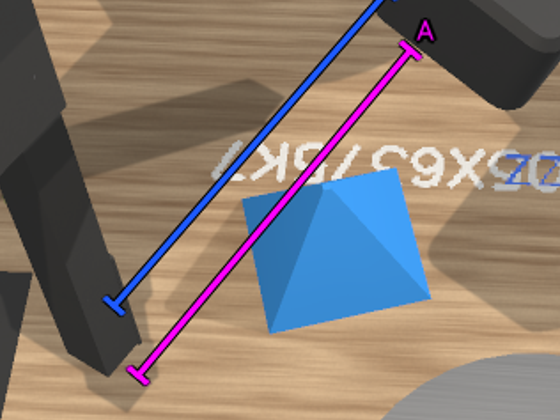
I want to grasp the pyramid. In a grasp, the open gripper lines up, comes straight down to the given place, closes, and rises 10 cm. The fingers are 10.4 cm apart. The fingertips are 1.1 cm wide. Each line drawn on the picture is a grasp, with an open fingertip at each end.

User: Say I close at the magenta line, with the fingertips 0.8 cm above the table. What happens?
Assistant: It slips out of the fingers as they lift.
